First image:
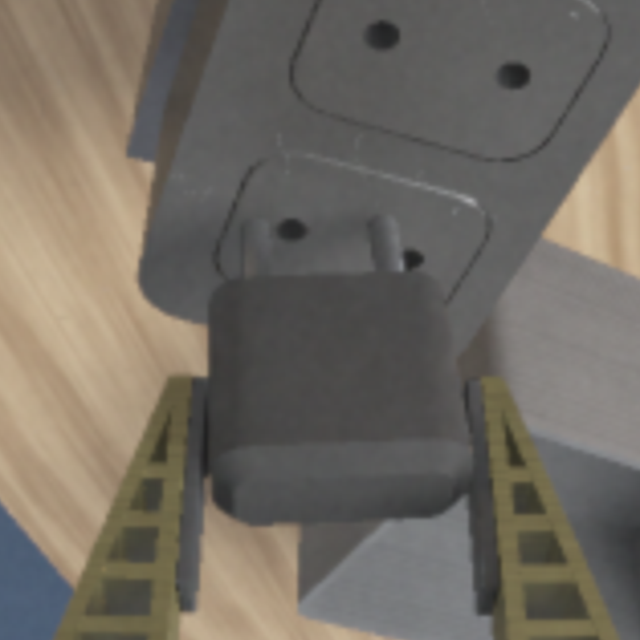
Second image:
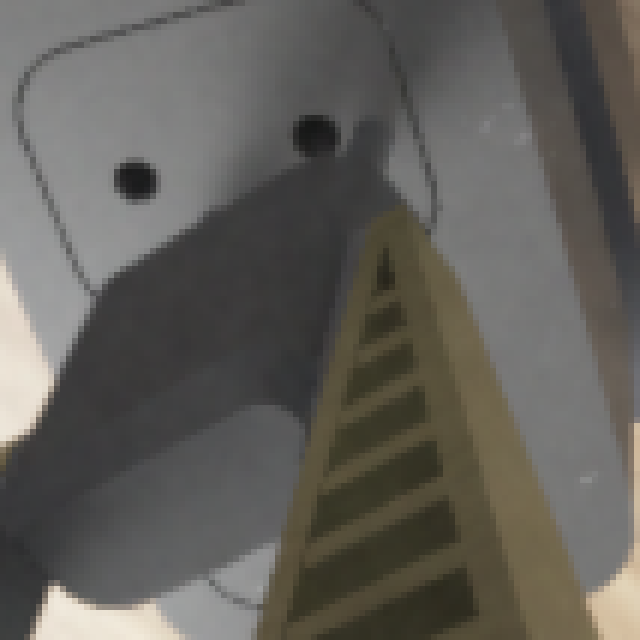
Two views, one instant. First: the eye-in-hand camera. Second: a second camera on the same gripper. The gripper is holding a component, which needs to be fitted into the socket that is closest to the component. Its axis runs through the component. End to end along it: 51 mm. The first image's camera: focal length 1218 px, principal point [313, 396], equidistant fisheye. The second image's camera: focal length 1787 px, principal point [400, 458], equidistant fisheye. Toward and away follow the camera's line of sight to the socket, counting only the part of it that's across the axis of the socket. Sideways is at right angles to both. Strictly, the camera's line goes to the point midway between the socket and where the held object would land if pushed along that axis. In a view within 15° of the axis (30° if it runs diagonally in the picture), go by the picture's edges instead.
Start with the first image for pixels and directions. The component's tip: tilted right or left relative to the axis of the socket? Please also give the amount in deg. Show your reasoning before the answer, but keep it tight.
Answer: Tip at [318, 224]
50 mm back along its center line: [343, 496]
If it were straight, that would be at [312, 506]
The difference has a component of 30.9 px right
At about 8.15 px/mm, that's 30.9 / 8.15 = 3.8 mm
Its rear end leans asin(3.8 / 50) = 4° that way, so its tip points left
=> left, 4°
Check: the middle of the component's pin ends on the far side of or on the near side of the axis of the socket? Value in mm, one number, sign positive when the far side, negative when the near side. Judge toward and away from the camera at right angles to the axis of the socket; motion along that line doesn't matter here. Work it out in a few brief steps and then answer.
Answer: The first image: tip at [318, 224], socket at [350, 245]
The second image: tip at [295, 180], socket at [224, 159]
Let g be the gap along the axis, d the offset away from the first image's camera, and s the offset to the right in the first image
s ≈ -4.9 mm
In the first image it looks -3.2 mm out along the axis: 0.71 g + 0.71 d + 0.01 s = -3.2
In the second image it looks -0.9 mm out along the axis: 0.44 g - 0.45 d + 0.77 s = -0.9
Solving: g = 1.0 mm, d = -5.4 mm
=> -5.4
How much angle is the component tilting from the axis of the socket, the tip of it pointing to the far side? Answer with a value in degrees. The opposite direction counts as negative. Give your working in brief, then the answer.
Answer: Tip at [318, 224]
50 mm back along its center line: [343, 496]
If it were straight, that would be at [312, 506]
The difference has a component of 8.6 px to the near side
At about 4.39 px/mm, that's 8.6 / 4.39 = 2.0 mm
Its rear end leans asin(2.0 / 50) = 2° that way, so its tip points to the far side
=> 2
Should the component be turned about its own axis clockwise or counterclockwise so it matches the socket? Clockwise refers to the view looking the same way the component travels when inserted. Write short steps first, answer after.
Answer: Across its tip, its midline runs from [240, 226] to [395, 221]
Matched to the socket, that would run from [243, 208] to [390, 239]
So it's rolled about 18° counterclockwise
=> clockwise
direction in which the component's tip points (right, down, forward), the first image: [-0.06, -0.76, 0.64]
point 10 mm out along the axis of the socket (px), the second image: [205, 203]
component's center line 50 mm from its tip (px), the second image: [176, 507]
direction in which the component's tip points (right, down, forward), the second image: [0.13, -0.61, 0.78]
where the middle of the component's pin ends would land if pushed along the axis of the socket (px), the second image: [297, 176]
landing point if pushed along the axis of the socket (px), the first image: [318, 219]
